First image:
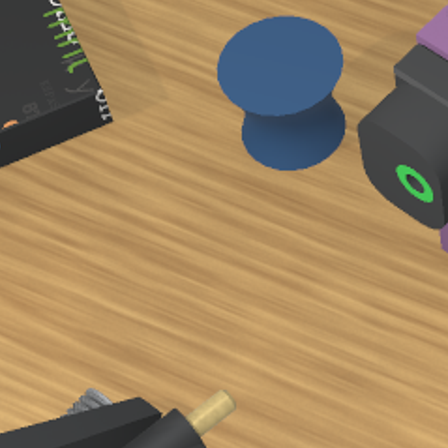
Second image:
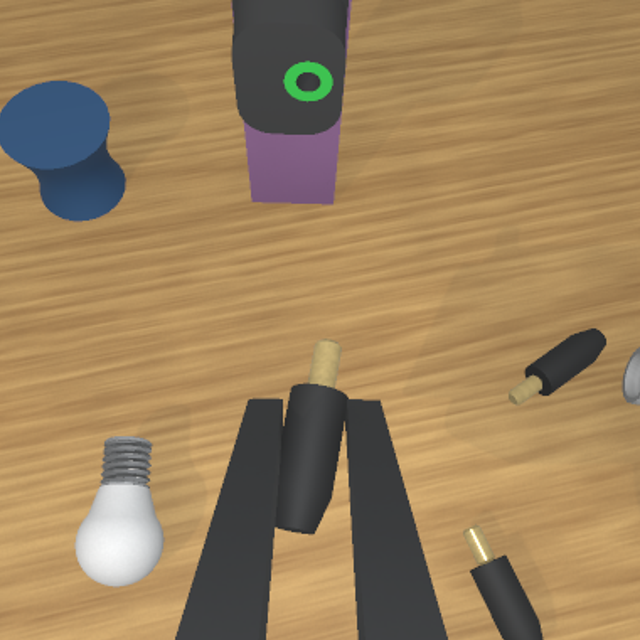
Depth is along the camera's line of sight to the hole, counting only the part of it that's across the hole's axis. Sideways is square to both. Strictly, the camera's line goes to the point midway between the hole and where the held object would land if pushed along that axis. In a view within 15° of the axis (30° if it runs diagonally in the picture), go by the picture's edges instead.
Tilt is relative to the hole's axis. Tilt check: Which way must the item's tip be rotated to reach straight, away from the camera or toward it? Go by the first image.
The tip must be rotated 7° away from the camera.
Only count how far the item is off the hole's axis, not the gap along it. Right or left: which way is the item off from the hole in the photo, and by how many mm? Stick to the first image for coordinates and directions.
Right, 4.7 mm
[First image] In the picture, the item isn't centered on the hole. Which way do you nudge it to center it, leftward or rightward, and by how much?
Leftward, 4.7 mm
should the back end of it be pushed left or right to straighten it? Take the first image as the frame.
right
